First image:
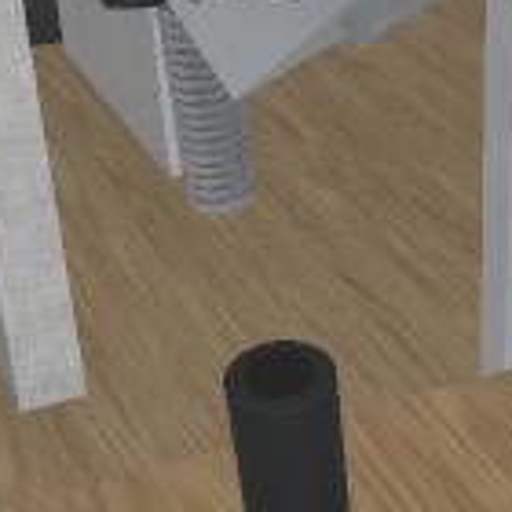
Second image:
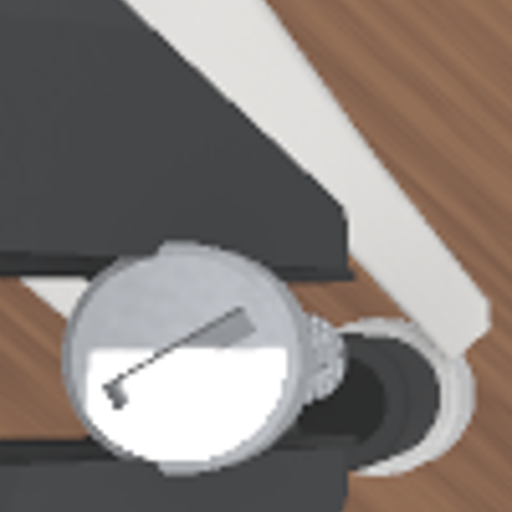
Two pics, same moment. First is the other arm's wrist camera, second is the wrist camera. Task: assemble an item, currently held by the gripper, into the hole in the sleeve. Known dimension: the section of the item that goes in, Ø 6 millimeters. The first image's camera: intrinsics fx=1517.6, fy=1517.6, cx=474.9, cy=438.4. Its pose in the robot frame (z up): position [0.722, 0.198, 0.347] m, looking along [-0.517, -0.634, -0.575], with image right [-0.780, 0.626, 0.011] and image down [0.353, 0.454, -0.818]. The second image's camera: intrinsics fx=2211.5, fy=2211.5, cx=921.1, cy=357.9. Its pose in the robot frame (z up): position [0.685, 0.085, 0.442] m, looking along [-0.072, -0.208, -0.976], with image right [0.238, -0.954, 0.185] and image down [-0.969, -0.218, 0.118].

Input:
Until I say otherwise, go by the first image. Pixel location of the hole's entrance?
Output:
(280,373)
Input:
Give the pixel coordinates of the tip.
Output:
(222,195)
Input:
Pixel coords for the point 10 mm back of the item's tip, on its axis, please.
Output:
(206,89)
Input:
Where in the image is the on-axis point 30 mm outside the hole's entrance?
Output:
(244,91)
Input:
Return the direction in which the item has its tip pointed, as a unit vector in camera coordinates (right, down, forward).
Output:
[0.01, 0.73, 0.68]
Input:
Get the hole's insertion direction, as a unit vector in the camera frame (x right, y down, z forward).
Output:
[0.01, 0.73, 0.68]
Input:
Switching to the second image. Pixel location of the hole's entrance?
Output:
(338,402)
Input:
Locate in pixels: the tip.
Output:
(302,358)
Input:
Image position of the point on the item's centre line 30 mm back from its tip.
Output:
(214,358)
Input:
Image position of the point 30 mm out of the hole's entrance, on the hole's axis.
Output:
(271,412)
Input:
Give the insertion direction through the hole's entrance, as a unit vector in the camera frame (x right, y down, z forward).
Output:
[-0.12, 0.00, 0.99]
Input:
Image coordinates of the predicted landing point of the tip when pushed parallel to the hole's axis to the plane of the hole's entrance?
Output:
(346,358)
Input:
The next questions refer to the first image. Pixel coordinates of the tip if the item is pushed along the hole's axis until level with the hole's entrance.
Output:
(250,389)
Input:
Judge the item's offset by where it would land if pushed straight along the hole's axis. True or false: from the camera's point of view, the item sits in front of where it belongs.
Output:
True
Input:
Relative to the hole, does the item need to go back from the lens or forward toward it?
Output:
Back from the lens, 1.8 mm.
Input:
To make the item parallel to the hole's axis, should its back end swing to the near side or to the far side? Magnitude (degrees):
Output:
0°
